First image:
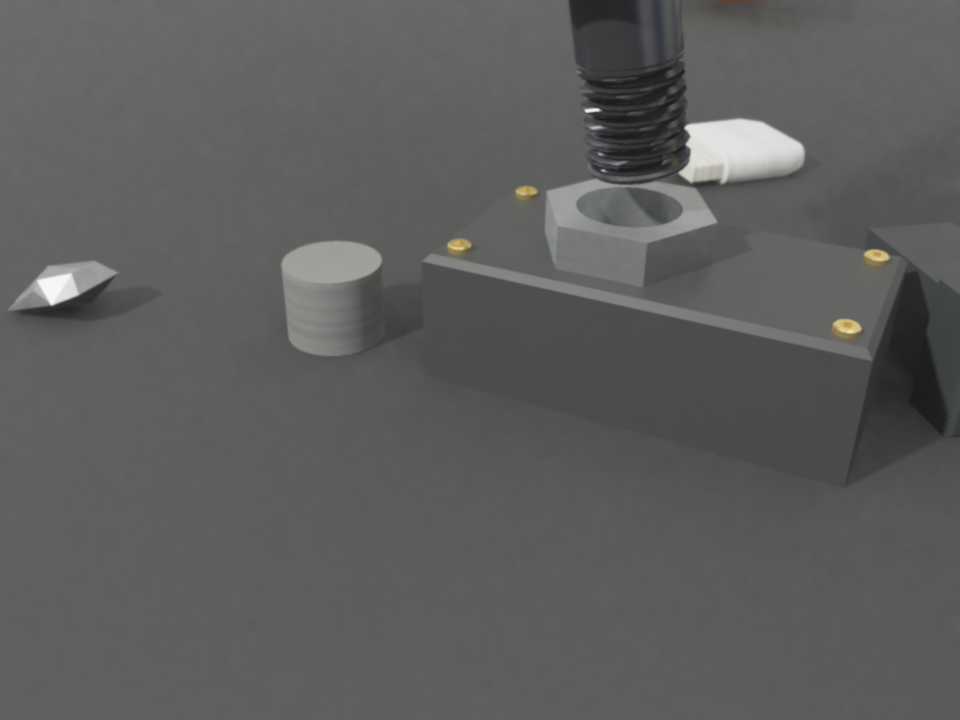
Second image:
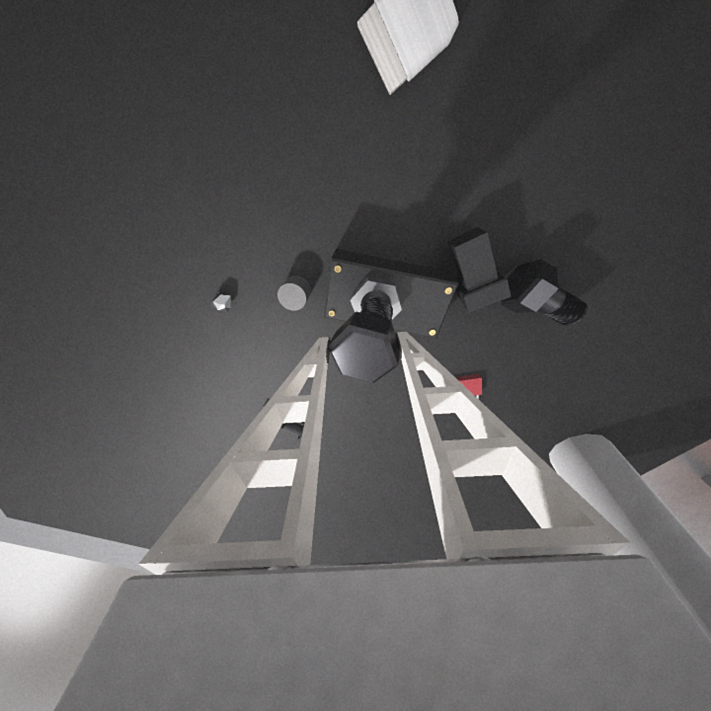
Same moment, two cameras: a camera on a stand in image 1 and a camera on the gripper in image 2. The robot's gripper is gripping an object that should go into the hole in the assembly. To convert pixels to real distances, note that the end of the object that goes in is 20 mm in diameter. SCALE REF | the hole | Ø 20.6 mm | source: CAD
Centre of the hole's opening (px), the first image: (629, 206)
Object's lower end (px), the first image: (639, 166)
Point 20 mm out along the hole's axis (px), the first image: (637, 104)
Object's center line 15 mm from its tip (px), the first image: (632, 88)
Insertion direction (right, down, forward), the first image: [0.00, 0.86, 0.51]
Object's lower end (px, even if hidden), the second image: (377, 310)
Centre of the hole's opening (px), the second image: (376, 305)
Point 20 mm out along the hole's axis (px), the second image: (376, 318)
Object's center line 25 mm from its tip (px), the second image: (371, 330)
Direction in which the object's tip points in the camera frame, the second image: [0.22, -0.59, 0.78]
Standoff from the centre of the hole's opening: 8 mm
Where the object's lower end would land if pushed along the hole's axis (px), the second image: (377, 305)
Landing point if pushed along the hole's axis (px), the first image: (635, 206)
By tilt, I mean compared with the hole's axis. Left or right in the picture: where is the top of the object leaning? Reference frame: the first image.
Left
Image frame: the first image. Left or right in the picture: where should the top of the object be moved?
Right
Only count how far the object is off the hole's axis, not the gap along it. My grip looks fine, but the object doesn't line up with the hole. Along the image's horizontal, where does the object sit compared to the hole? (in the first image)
To the right of it.
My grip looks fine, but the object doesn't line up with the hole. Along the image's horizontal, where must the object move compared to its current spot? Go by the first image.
To the left of it.
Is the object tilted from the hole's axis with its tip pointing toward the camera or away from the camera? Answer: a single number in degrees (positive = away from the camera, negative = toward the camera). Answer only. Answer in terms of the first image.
2
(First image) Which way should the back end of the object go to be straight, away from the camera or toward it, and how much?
Away from the camera, 2 degrees.
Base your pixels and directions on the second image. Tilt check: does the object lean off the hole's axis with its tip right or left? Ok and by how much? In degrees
9 deg right
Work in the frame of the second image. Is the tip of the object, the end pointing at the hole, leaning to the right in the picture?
Yes
